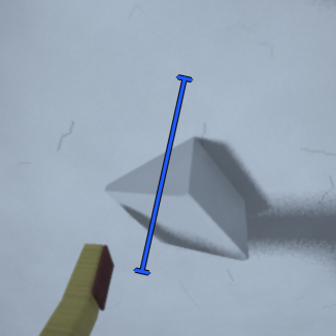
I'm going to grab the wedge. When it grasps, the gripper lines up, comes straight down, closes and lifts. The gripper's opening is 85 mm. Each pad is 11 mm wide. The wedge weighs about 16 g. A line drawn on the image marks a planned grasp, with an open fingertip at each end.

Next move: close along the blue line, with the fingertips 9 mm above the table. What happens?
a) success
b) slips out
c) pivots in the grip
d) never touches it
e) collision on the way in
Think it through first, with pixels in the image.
Open fingertips: (142, 271) and (184, 78)
Way in: clear.
The fingers overlap it by 16 mm from their tips.
They meet a corner or a slope.
That's too steep for friction to hold.
Answer: b
